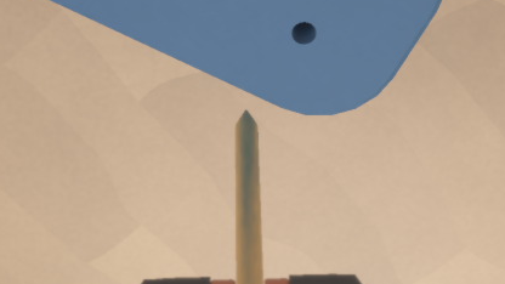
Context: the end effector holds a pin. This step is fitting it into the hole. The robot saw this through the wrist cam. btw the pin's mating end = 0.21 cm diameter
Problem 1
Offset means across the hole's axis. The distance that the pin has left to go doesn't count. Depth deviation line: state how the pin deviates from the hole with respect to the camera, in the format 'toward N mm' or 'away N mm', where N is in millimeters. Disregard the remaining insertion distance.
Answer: away 1.1 mm
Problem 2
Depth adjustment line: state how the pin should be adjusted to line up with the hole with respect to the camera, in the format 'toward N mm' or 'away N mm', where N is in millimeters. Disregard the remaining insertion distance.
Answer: toward 1.1 mm
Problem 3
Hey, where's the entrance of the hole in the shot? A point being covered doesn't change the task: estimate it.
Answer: [304, 33]
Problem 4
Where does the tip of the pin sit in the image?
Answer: [246, 111]
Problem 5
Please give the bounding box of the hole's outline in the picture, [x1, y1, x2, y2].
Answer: [291, 22, 316, 44]
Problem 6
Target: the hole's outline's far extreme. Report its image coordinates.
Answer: [304, 44]
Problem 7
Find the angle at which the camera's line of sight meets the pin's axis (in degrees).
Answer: 29
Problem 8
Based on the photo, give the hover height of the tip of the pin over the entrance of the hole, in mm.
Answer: 13.3
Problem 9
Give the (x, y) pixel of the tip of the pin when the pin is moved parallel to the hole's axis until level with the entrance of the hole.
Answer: [244, 47]
